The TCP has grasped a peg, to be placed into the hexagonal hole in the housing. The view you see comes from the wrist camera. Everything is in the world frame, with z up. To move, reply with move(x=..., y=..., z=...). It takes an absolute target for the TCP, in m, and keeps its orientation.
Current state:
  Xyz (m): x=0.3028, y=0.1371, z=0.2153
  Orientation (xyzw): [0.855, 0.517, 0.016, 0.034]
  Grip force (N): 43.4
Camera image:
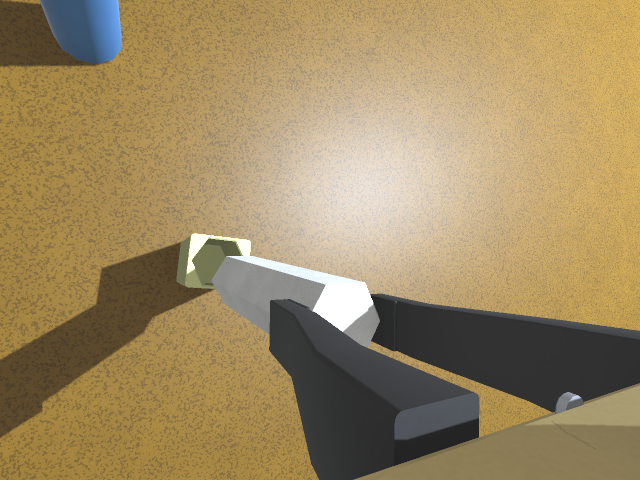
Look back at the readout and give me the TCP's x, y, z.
x=0.3028, y=0.1371, z=0.2153
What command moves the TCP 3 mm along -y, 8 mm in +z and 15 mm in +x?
move(x=0.3178, y=0.1341, z=0.2233)
